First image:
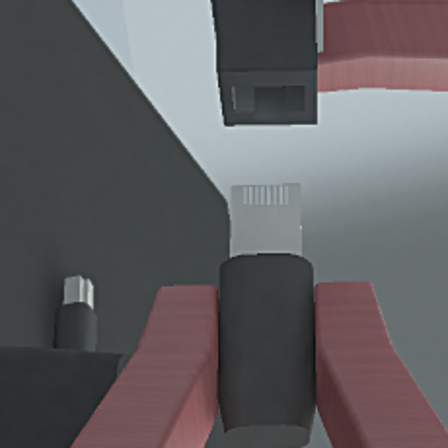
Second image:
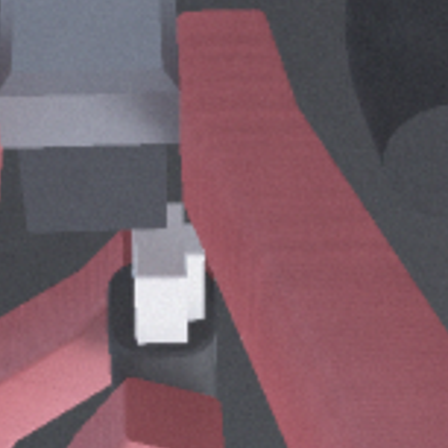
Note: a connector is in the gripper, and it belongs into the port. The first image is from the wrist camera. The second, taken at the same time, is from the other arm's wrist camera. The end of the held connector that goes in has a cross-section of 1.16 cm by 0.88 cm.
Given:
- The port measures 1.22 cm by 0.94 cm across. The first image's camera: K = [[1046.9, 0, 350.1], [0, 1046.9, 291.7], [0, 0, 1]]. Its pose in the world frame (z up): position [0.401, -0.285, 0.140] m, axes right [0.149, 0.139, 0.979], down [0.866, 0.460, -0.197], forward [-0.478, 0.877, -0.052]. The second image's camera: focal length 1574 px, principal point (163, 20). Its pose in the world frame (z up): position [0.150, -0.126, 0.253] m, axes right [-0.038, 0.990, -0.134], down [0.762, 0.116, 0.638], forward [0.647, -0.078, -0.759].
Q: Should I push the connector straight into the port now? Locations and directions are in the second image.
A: Not yet. Shift the connector 7.2 mm to the left and 0.7 mm toward the viewer. Then push it straight in.
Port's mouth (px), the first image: (269, 99)
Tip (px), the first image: (266, 194)
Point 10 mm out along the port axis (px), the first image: (269, 148)
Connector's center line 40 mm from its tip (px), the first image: (267, 417)
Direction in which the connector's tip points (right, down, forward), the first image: [-0.04, -0.90, 0.44]
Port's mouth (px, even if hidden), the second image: (97, 175)
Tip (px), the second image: (159, 239)
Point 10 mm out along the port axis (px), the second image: (101, 225)
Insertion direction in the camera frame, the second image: [-0.01, -0.69, -0.73]
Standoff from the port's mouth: 14.4 mm
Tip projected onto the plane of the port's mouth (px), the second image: (158, 168)
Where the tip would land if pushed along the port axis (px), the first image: (266, 124)
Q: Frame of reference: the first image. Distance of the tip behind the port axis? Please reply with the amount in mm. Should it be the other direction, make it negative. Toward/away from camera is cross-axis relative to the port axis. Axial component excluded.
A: +7.2
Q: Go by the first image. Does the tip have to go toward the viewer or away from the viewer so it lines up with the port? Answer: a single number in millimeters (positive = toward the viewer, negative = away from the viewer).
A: +7.2
